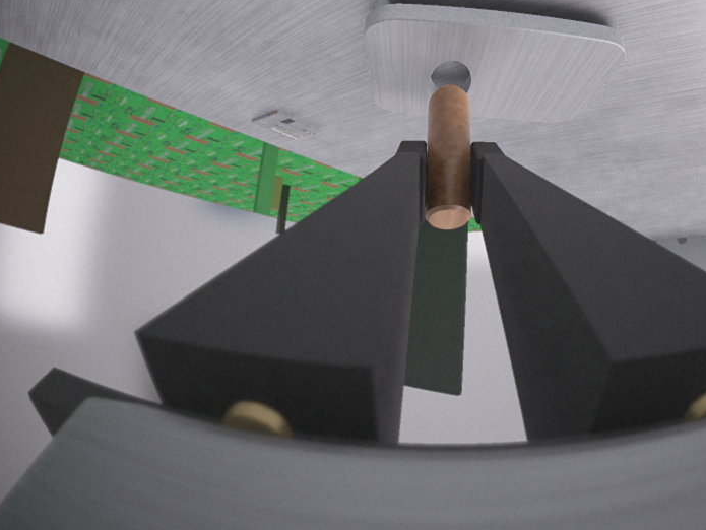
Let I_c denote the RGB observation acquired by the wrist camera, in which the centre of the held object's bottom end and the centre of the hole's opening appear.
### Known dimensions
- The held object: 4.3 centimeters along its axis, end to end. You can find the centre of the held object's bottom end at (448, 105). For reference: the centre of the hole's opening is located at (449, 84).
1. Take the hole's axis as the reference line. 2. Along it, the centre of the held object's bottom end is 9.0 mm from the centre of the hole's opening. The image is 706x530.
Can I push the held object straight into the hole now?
Not yet. Roll the held object 3 degrees clockwise, as seen from its tail end. Then push it straight in.

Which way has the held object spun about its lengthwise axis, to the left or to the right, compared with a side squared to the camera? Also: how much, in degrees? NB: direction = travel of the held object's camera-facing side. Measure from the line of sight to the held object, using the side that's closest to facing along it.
2 degrees right

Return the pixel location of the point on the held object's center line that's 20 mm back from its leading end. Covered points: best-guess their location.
(448, 156)

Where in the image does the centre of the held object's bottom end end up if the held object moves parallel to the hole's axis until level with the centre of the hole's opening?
(449, 84)

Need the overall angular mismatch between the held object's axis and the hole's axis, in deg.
2
